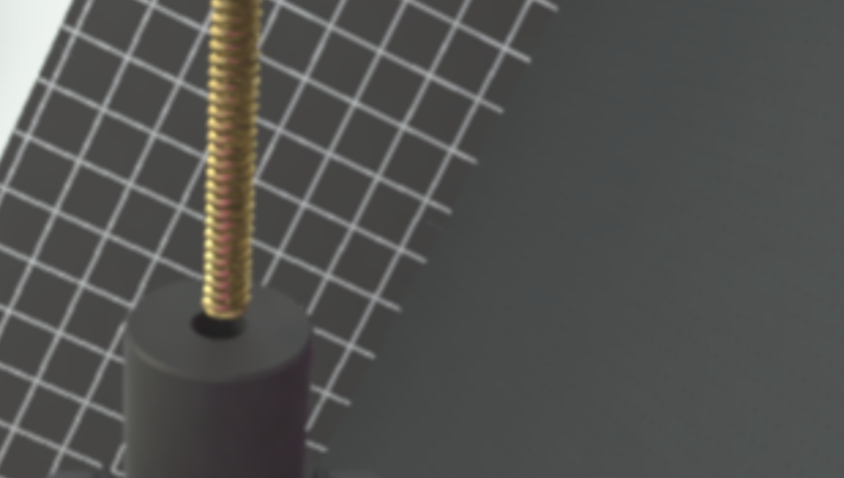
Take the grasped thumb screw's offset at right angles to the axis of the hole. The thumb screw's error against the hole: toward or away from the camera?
Toward

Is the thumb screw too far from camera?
No

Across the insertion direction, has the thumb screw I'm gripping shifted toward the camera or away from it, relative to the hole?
It has shifted toward the camera.
